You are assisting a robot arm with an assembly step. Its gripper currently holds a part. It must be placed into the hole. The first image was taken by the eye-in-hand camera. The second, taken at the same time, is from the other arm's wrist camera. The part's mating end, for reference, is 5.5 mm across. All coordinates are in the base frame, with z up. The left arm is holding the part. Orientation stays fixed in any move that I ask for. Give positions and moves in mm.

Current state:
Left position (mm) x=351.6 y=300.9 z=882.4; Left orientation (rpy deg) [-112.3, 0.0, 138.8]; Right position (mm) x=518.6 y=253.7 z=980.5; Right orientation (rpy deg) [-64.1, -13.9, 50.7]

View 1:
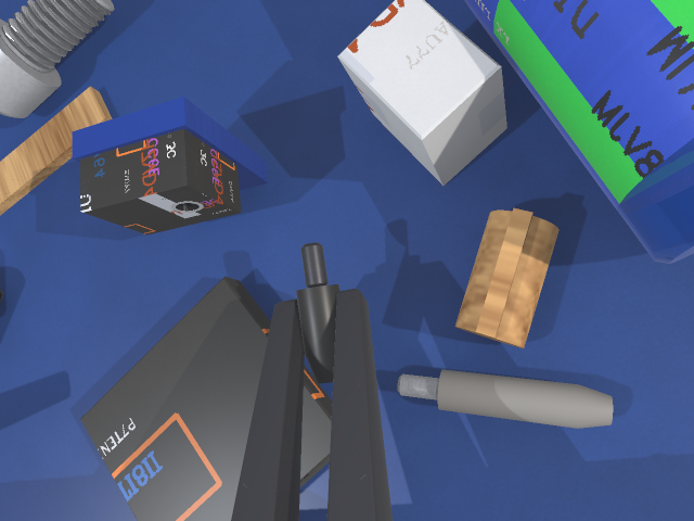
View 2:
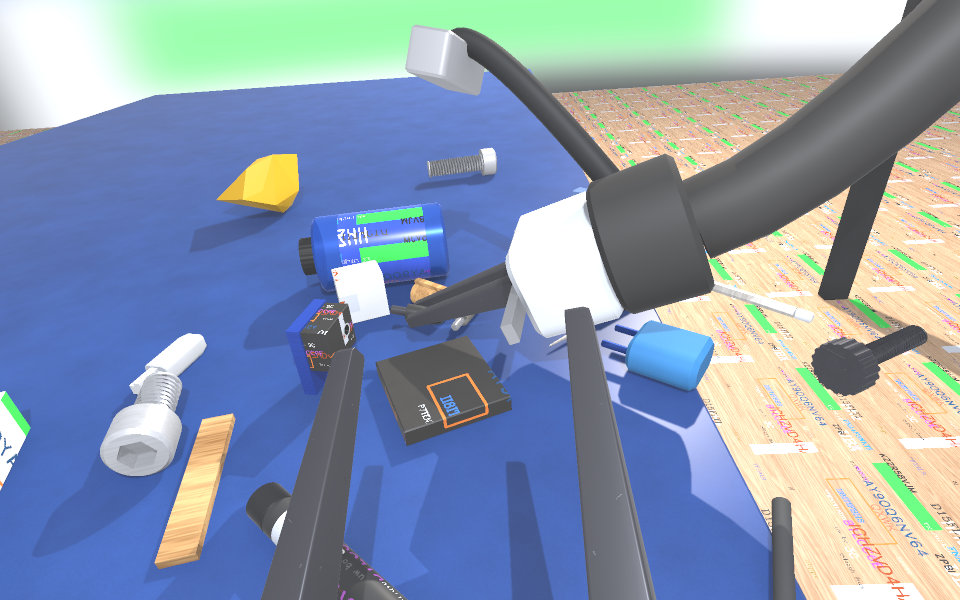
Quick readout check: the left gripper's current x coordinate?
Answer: 351.6
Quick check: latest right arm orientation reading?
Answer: [-64.1, -13.9, 50.7]
